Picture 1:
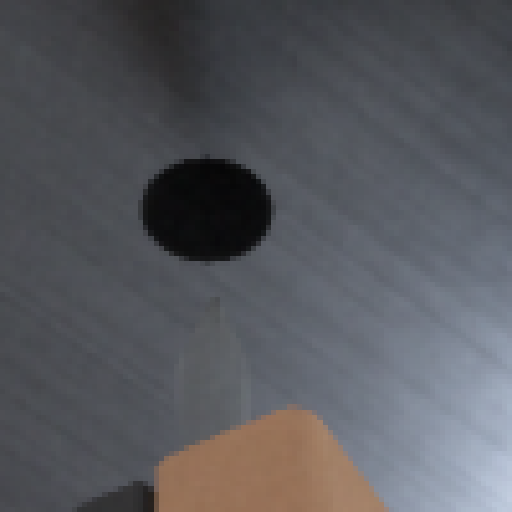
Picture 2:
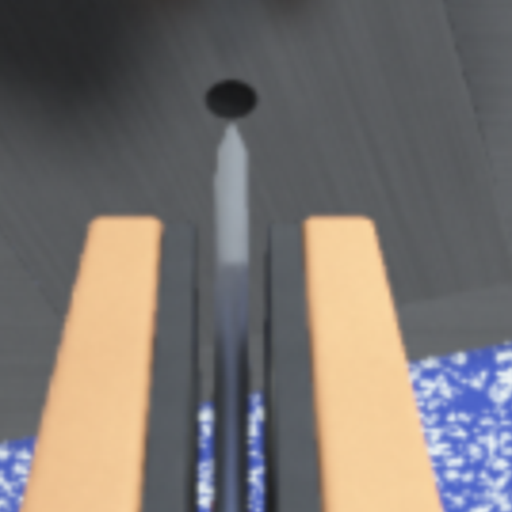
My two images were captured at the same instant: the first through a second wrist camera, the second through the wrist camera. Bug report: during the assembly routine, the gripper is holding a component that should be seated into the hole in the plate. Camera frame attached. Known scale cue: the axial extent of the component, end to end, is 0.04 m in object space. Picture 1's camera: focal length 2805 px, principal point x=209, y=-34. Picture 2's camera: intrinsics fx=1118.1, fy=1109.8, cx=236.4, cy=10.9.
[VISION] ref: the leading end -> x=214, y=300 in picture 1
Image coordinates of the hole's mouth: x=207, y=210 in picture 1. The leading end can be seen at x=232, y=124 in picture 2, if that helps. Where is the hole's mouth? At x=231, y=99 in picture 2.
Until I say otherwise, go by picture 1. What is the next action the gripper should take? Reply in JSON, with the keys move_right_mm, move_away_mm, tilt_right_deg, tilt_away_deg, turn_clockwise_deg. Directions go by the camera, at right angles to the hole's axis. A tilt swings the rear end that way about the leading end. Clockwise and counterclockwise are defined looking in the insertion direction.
{"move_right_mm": -0.4, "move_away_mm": -0.7, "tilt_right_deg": 0, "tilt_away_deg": 0, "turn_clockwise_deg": 0}
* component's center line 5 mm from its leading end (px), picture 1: x=212, y=396
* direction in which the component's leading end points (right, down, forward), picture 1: [0.02, -0.54, 0.84]
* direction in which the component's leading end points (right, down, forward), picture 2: [0.00, -0.60, 0.80]
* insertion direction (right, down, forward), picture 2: [0.00, -0.60, 0.80]
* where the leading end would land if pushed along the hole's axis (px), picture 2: x=232, y=92
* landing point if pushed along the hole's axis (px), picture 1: x=216, y=227
